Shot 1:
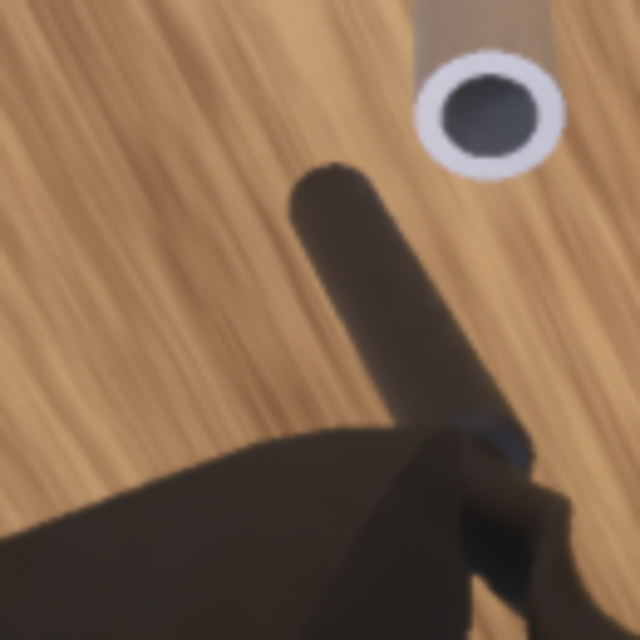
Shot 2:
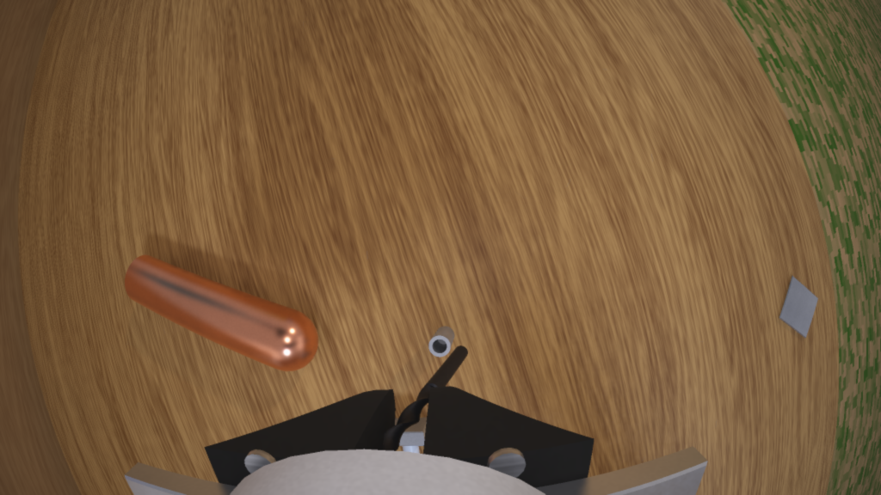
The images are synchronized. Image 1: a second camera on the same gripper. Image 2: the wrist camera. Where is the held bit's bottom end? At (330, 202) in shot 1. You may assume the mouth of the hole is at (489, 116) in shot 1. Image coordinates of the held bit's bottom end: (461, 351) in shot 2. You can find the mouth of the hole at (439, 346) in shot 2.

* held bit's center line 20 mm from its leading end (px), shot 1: (412, 347)
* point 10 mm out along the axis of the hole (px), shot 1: (496, 204)
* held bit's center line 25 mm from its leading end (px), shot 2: (440, 379)
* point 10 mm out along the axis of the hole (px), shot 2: (436, 351)
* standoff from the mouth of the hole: 8.9 mm
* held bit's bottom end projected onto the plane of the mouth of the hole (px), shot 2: (462, 346)
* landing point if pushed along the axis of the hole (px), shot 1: (333, 124)
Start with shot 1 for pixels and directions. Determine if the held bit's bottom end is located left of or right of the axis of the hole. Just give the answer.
left
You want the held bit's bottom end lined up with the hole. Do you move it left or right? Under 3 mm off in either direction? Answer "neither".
right
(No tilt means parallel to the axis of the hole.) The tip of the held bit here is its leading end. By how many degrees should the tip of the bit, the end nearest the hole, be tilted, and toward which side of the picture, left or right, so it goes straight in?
13° to the right
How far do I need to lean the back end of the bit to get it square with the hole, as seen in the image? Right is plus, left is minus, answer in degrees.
-13°
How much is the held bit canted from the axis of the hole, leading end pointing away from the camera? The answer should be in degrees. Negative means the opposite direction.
+10
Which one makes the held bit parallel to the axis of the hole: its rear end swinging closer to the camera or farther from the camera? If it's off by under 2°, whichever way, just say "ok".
farther
